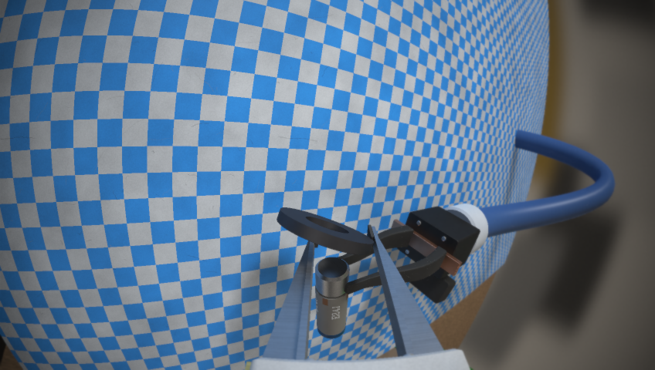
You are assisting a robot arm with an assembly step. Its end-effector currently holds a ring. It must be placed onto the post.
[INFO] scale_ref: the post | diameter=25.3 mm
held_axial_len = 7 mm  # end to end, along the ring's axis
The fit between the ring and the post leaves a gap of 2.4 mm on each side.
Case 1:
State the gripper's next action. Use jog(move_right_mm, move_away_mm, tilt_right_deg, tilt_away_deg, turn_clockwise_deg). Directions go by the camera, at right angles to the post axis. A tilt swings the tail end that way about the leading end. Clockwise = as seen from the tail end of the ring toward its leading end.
jog(6.1, -0.3, -20, -29, 0)
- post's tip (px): (332, 267)
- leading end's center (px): (323, 235)
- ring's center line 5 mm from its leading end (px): (326, 228)
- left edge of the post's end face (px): (317, 266)
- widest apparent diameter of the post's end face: 29 px
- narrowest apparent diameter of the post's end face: 21 px
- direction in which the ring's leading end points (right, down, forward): [-0.34, 0.94, 0.00]
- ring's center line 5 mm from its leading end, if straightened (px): (323, 229)
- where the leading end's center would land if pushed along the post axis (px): (323, 266)
